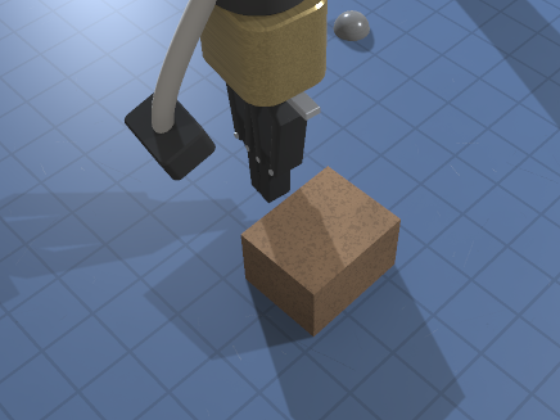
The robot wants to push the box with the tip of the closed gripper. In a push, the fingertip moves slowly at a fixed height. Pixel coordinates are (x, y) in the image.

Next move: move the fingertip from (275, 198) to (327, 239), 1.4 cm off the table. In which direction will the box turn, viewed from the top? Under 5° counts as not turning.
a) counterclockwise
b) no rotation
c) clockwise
c
